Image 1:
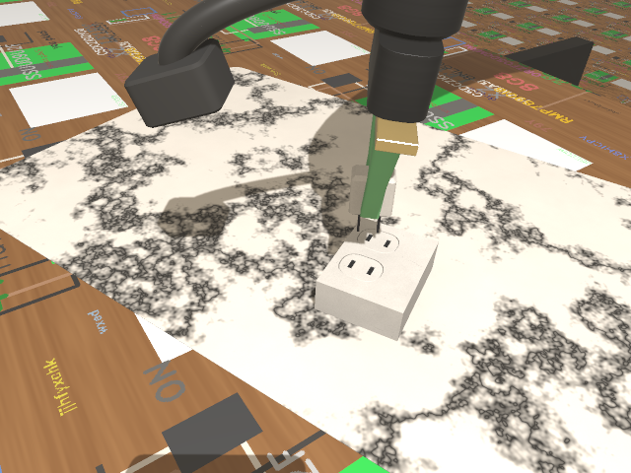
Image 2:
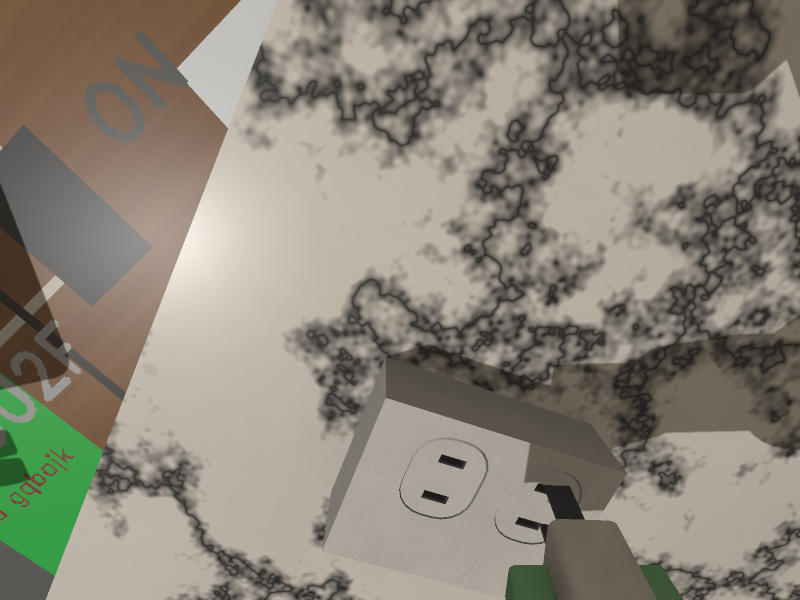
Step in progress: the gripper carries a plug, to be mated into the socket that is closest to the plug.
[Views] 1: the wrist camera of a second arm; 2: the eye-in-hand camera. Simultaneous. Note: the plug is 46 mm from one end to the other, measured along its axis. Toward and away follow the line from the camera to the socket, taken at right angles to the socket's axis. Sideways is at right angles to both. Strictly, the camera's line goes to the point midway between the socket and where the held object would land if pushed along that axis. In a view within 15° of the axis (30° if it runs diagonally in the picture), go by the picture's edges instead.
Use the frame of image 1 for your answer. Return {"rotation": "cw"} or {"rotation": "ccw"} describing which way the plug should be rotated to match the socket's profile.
{"rotation": "cw"}

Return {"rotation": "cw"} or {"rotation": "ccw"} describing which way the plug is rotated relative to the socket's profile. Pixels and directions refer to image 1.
{"rotation": "ccw"}

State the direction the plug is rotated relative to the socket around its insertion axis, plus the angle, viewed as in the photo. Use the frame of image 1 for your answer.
counterclockwise, 21°

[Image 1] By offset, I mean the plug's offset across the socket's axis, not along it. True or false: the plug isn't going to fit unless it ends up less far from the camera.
True

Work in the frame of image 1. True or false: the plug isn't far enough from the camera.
False

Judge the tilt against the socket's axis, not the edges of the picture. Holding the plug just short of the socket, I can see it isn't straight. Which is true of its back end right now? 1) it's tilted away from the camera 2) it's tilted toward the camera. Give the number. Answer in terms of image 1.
2

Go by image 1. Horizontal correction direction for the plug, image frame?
right

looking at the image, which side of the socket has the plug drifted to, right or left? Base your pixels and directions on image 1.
left

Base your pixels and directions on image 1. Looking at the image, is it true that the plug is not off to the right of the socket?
Yes
